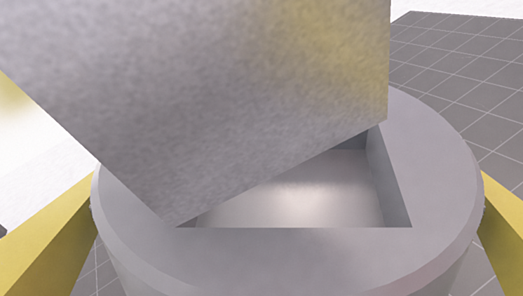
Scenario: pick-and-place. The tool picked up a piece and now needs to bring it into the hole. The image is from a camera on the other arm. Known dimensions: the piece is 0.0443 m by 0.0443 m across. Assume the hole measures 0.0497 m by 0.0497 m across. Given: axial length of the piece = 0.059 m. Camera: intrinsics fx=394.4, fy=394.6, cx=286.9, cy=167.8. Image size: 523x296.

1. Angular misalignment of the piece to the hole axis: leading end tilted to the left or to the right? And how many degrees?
right, 12.0 deg
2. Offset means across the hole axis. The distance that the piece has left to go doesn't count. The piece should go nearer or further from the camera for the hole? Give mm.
Further, 4.0 mm.
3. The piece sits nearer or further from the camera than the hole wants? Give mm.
Nearer, 4.0 mm.
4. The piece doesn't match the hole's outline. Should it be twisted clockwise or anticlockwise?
clockwise
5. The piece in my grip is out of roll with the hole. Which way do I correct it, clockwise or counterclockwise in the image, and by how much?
Clockwise, by 23.4°.
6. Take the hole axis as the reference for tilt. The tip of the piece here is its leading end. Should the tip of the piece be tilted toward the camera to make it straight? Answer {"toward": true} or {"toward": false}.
{"toward": true}
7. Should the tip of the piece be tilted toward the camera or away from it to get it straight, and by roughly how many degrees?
Toward the camera, 17.9°
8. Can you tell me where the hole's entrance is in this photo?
(290, 154)
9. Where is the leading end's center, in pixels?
(240, 100)
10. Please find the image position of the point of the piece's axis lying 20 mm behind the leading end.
(207, 22)
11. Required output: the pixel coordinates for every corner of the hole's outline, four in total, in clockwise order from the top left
(207, 105), (372, 105), (412, 227), (169, 227)
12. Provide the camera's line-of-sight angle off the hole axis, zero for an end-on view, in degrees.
53.1 deg
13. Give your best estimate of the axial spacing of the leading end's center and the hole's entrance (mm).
18.1 mm
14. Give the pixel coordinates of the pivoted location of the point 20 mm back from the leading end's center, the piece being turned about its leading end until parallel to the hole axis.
(232, 3)
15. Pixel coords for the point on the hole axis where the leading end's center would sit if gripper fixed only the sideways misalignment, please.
(290, 90)
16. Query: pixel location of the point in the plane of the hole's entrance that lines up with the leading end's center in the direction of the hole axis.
(246, 165)
